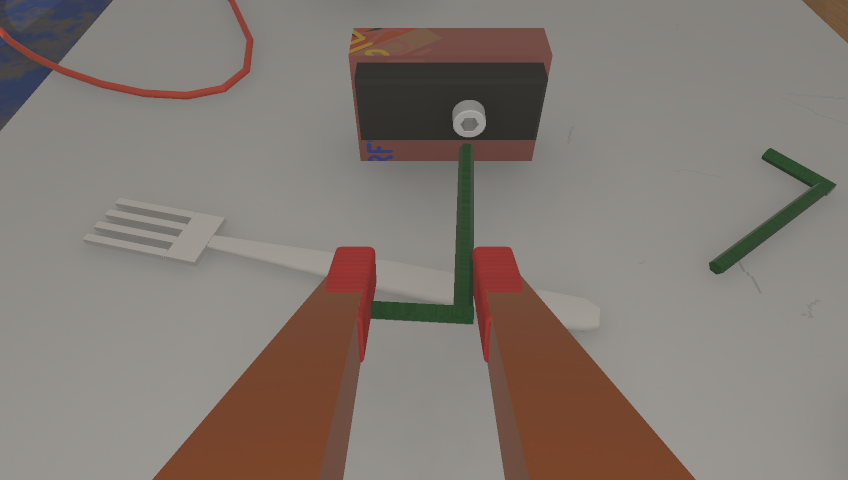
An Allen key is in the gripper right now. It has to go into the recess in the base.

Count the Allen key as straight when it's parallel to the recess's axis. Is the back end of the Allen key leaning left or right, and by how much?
Left, 4°
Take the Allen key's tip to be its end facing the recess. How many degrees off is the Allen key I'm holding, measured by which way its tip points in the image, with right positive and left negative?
4°
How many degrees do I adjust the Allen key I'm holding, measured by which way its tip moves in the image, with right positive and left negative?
-4°
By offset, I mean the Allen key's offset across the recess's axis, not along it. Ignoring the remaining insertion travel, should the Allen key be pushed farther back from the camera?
No.
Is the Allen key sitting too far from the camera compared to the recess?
Yes
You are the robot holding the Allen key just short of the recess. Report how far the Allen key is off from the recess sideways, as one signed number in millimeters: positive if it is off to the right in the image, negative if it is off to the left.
-2 mm
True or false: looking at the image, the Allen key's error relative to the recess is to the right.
False
